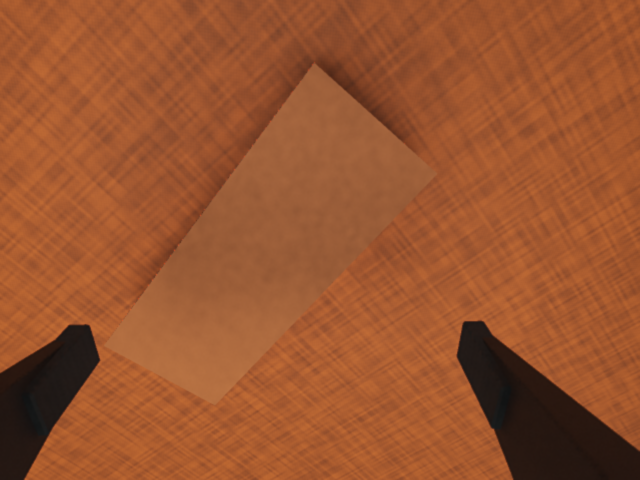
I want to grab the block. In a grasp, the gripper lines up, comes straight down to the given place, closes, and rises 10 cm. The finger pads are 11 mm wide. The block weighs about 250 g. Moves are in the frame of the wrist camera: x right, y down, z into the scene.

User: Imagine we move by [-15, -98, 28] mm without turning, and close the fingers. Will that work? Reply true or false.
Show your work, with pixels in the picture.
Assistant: Open fingertips: [98, 47] and [388, 48]
Their height above the table: 12 mm
Way in: clear.
The fingers overlap it by 21 mm from their tips.
They only catch its edge, so the first finger pushes it aside.
Answer: false

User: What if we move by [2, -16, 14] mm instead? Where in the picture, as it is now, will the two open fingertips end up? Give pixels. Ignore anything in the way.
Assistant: [126, 282] and [450, 279]

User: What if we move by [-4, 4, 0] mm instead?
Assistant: [82, 358] and [444, 354]

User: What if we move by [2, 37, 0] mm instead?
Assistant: [102, 471] and [464, 466]
